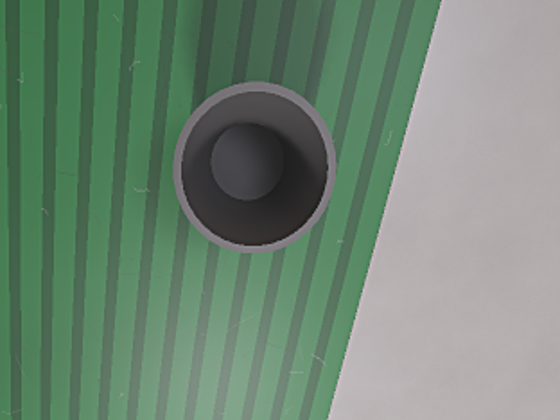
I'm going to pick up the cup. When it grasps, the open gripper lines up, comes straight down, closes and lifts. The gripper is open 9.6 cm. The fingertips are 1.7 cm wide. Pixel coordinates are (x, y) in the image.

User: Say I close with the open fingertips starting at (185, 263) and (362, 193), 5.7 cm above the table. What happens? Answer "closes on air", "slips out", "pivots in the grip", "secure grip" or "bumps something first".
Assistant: slips out
